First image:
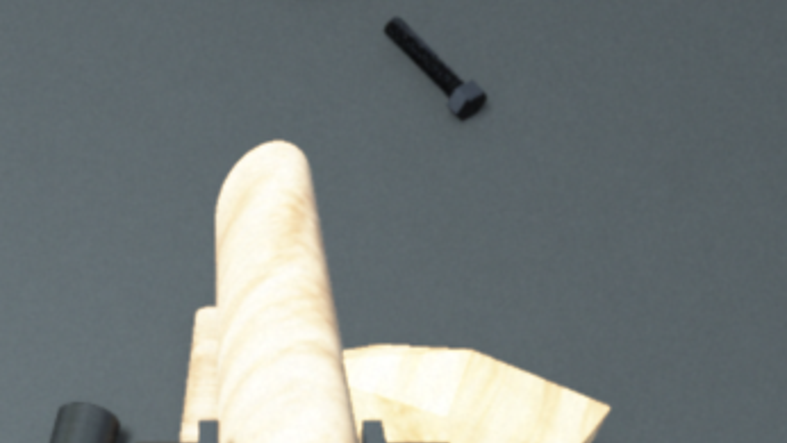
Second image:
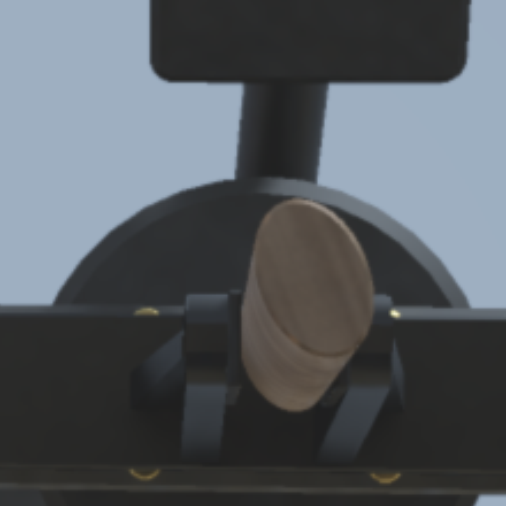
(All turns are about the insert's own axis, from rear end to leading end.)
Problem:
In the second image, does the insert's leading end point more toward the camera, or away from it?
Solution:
Toward
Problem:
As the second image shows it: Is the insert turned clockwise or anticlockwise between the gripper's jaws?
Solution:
Anticlockwise
